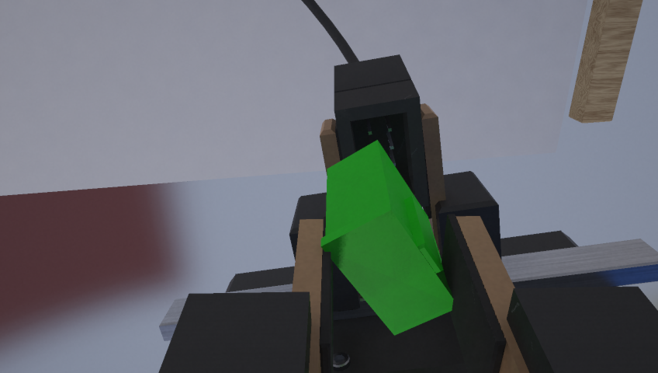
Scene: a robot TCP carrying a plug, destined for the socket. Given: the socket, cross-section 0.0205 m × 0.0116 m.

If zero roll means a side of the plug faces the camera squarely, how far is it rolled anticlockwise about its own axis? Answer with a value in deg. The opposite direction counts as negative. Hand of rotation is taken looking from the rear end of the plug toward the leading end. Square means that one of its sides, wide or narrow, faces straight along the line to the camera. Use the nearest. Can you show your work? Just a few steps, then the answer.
Across its leading end, its midline runs from (354, 205) to (403, 179)
Square to the camera, that would run from (351, 196) to (406, 187)
So it's rolled about 22° anticlockwise
Answer: 22
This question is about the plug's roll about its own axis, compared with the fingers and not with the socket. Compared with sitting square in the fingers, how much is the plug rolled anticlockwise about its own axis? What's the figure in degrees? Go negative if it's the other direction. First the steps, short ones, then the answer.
Across its leading end, its midline runs from (354, 205) to (403, 179)
Square in the fingers, that would run from (350, 193) to (407, 191)
So it's rolled about 32° anticlockwise
Answer: 32
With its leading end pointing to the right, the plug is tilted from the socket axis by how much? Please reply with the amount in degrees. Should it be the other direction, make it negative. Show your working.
Leading end at (378, 192)
20 mm back along its center line: (389, 258)
If it were straight, that would be at (389, 258)
The difference has a component of 0.0 px to the left
At about 6.44 px/mm, that's 0.0 / 6.44 = 0.0 mm
Its rear end leans asin(0.0 / 20) = 0° that way
Answer: 0
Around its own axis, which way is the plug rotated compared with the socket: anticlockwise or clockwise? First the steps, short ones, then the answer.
Across its leading end, its midline runs from (354, 205) to (403, 179)
Matched to the socket, that would run from (350, 196) to (407, 188)
So it's rolled about 23° anticlockwise
Answer: anticlockwise
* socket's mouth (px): (384, 161)
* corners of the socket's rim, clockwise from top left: (350, 121), (406, 112), (415, 197), (363, 204)
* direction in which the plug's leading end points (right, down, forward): [0.01, -0.50, 0.86]
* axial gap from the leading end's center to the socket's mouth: 11.9 mm
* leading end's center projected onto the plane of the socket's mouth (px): (374, 163)
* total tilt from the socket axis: 0°
